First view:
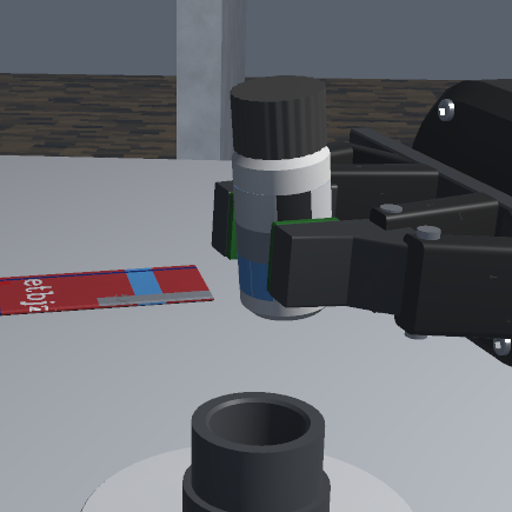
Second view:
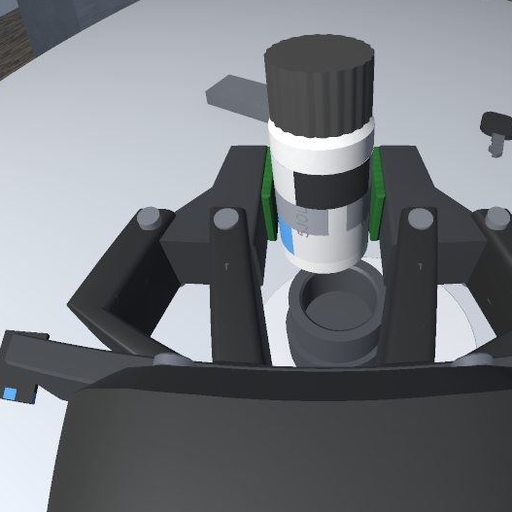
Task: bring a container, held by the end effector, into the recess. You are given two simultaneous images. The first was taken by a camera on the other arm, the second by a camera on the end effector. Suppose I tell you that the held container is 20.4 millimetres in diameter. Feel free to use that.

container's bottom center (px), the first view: [287, 304]
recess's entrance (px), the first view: [257, 420]
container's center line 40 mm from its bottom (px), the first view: [279, 128]
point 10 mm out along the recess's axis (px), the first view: [259, 381]
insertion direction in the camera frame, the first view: [0.01, 0.91, 0.41]
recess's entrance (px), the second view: [339, 295]
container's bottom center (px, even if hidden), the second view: [325, 246]
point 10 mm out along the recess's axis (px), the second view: [340, 277]
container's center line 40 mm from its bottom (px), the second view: [320, 94]
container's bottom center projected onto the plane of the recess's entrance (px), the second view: [325, 308]
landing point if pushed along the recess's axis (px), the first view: [282, 425]
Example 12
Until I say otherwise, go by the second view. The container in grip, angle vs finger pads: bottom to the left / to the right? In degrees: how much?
right, 1°
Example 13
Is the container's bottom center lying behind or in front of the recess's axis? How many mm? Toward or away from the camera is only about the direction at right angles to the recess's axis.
in front, 4.5 mm
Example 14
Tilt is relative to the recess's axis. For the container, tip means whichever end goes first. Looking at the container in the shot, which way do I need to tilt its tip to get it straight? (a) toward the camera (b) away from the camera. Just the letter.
b
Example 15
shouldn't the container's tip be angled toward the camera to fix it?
no
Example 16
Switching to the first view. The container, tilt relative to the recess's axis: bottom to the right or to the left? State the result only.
right
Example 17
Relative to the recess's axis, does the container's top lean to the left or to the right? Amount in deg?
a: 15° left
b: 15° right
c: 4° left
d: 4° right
c
